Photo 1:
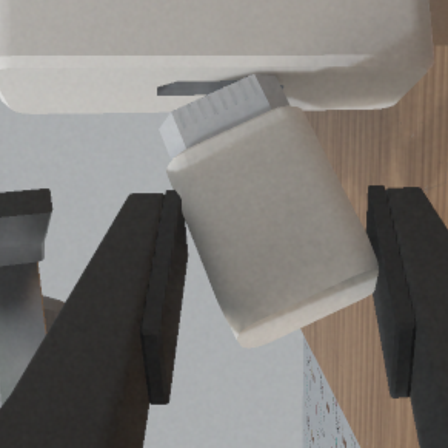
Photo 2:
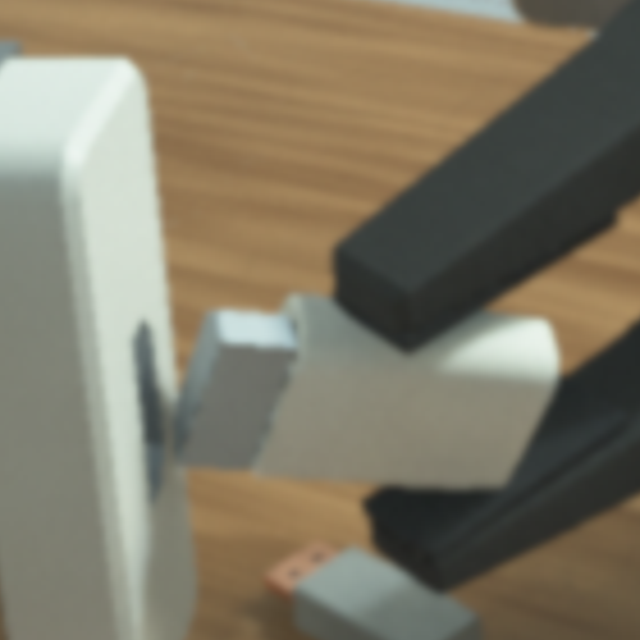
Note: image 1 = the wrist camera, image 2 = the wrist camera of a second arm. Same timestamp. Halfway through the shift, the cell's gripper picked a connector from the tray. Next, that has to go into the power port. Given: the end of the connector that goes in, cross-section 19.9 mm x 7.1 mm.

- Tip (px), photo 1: (217, 103)
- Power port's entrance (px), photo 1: (221, 88)
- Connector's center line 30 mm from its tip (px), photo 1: (291, 266)
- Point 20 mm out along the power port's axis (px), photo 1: (226, 210)
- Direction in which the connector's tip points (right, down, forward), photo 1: [-0.38, -0.79, 0.47]
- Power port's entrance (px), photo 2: (150, 408)
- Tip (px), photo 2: (194, 380)
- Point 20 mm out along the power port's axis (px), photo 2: (340, 414)
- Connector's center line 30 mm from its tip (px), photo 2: (460, 400)
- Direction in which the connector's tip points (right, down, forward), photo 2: [-0.94, -0.11, -0.33]
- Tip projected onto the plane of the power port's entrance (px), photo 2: (158, 379)
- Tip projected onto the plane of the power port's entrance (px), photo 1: (216, 80)
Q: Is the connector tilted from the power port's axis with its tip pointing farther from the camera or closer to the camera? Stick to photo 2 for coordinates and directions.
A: Closer
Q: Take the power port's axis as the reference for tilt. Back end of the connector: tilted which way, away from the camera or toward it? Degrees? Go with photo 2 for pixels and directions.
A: Away from the camera, 27°
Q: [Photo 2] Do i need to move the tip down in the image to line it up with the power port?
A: Yes
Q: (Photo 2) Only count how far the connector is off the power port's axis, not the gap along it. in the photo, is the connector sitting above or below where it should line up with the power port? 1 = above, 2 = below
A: 1
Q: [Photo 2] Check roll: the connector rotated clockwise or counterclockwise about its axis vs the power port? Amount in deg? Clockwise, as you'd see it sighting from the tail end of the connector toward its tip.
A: Counterclockwise, 16°
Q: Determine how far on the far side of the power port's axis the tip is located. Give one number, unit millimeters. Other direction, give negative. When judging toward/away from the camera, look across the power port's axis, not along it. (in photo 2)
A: 2.9
